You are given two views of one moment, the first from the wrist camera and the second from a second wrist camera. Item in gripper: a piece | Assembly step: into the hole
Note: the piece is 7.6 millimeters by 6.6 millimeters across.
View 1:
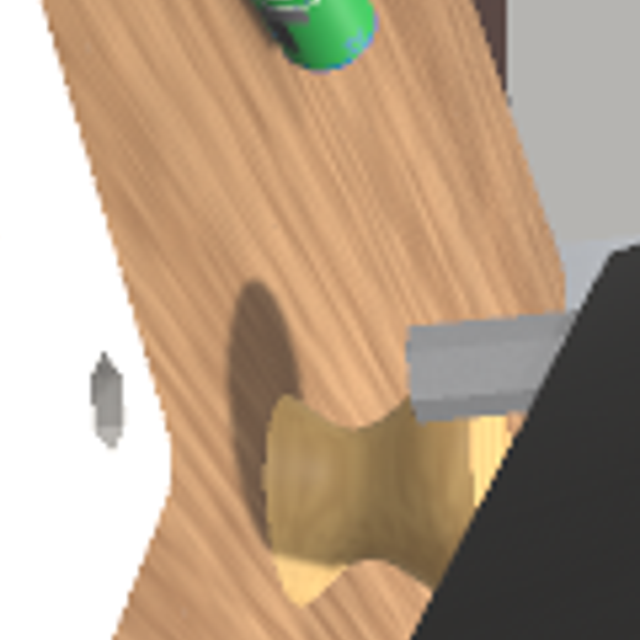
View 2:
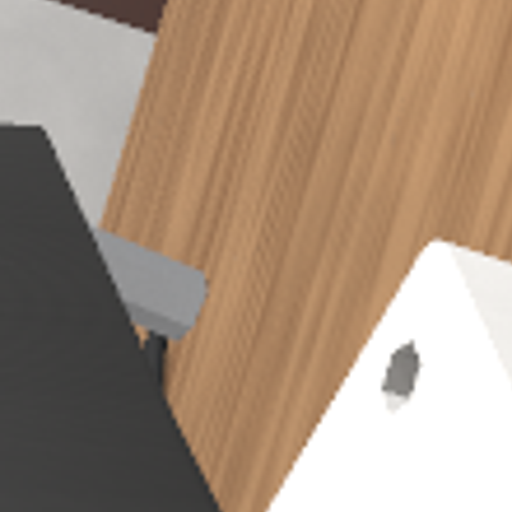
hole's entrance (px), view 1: x=108, y=402
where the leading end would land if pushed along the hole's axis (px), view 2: x=401, y=371
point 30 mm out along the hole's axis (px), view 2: x=139, y=297
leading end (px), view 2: x=192, y=307
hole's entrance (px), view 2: x=400, y=377
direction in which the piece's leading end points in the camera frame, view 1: [-0.99, 0.10, -0.05]
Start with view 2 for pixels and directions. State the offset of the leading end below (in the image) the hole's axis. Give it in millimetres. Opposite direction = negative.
-1
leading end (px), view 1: x=411, y=375
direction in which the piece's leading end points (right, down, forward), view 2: [0.91, 0.39, 0.12]
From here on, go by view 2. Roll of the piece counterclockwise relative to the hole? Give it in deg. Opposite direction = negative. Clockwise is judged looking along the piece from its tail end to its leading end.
0.0
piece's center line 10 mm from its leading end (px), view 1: x=539, y=362
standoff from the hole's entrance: 24 mm
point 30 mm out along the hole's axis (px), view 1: x=483, y=366
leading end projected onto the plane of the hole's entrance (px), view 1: x=110, y=403
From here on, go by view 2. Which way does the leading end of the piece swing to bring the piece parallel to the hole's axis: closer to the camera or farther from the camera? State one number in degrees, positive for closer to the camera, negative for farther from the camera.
-2.9
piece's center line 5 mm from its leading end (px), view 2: x=148, y=289
